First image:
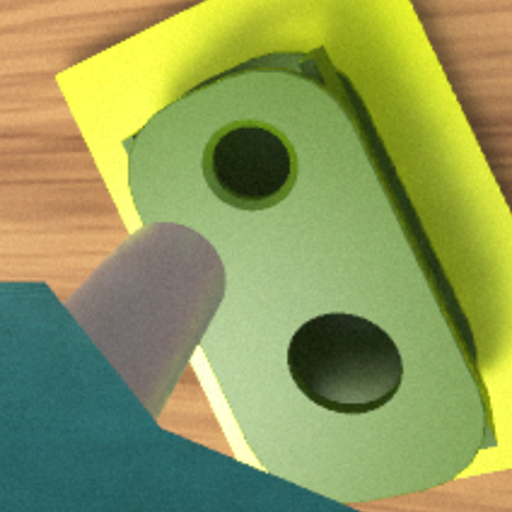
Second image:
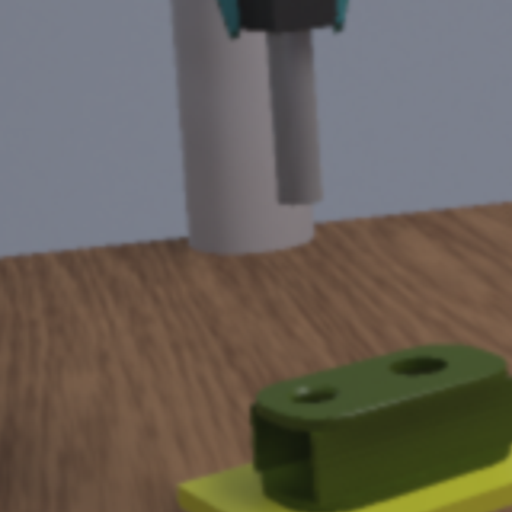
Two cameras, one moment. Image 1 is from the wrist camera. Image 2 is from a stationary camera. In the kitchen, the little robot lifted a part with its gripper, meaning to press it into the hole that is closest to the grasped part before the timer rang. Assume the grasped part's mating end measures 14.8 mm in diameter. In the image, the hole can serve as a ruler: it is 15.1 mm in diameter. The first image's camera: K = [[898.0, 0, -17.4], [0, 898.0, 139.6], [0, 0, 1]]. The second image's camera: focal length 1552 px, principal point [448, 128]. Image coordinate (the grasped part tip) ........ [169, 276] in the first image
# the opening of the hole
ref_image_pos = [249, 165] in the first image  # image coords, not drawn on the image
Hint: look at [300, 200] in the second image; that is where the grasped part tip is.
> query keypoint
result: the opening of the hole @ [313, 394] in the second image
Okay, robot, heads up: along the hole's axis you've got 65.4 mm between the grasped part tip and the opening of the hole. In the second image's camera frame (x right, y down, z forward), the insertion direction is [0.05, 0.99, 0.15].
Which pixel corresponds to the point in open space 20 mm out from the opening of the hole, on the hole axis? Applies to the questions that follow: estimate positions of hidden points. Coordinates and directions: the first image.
[230, 190]

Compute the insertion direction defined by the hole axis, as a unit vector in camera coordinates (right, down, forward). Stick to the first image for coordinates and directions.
[0.42, -0.20, 0.88]

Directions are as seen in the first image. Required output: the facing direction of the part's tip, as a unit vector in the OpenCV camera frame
[0.43, -0.19, 0.88]

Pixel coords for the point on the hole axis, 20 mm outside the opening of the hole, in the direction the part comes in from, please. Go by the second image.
[309, 336]

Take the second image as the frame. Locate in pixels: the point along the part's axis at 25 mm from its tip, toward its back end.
[295, 125]

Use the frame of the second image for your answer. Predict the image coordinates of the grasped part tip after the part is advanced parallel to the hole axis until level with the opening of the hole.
[313, 394]

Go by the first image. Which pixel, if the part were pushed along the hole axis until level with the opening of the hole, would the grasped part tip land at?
[248, 165]
